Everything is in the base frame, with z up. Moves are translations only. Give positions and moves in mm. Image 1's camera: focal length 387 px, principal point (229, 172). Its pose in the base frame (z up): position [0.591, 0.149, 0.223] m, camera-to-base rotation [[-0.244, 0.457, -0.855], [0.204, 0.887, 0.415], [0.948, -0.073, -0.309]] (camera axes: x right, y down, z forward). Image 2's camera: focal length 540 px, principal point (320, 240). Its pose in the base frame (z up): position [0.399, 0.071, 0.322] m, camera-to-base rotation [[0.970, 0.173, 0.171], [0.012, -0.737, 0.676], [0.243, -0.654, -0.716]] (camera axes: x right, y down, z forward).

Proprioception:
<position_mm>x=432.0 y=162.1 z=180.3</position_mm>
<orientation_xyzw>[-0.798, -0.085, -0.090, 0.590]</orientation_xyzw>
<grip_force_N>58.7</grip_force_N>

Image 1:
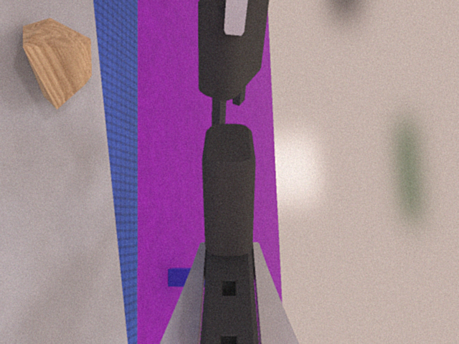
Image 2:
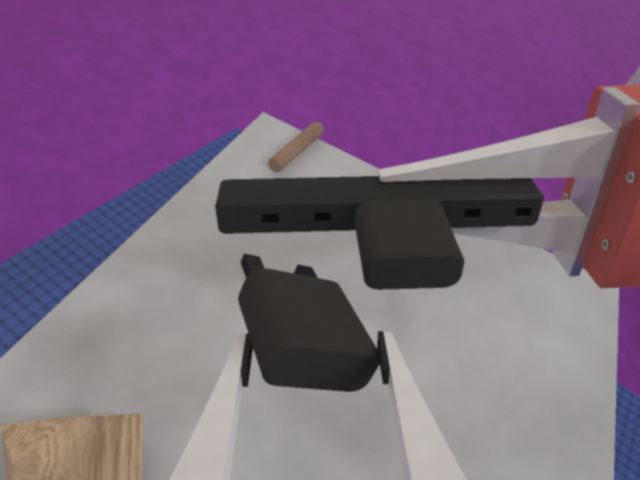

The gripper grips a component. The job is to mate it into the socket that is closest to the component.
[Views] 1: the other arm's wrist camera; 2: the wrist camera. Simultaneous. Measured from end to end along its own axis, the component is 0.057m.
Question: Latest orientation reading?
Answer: [-0.798, -0.085, -0.090, 0.590]
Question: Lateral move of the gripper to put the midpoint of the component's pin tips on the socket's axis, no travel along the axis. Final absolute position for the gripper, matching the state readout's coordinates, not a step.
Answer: x=439.3 y=162.5 z=182.2
